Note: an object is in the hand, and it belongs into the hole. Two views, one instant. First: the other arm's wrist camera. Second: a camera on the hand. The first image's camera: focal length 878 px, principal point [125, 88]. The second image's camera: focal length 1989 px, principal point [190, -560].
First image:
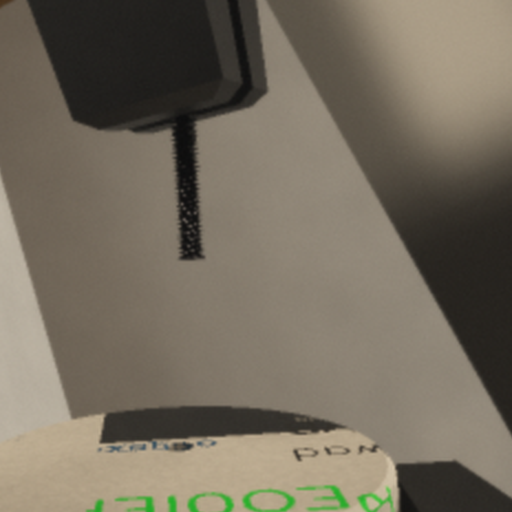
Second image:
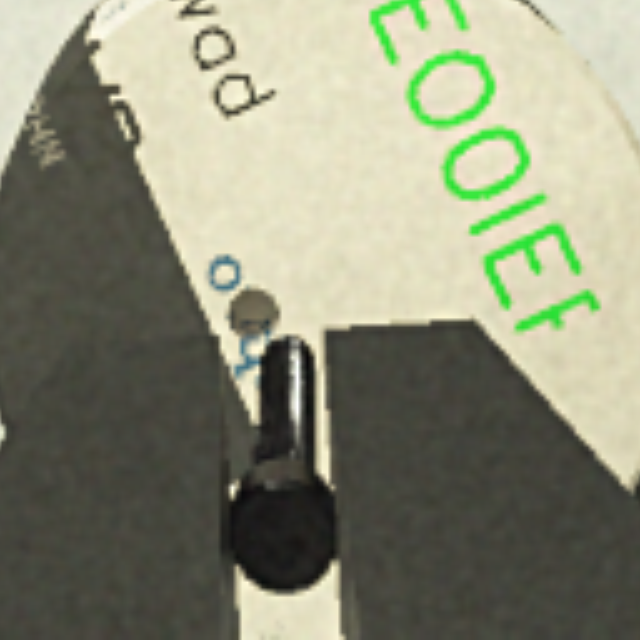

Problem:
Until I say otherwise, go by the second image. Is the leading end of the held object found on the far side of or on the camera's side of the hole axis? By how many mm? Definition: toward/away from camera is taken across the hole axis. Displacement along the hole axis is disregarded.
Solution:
Camera's side, 4 mm
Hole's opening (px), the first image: [178, 446]
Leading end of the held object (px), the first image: [191, 259]
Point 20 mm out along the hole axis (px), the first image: [165, 252]
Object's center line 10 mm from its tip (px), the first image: [185, 162]
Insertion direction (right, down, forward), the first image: [0.07, 0.99, -0.11]
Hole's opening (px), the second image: [253, 315]
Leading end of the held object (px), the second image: [288, 362]
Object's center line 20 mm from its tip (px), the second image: [283, 529]
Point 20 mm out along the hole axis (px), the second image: [259, 440]
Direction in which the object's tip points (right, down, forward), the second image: [0.06, 0.11, 0.99]
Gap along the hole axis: 19 mm
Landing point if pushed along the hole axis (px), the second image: [278, 253]
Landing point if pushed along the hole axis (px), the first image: [205, 453]
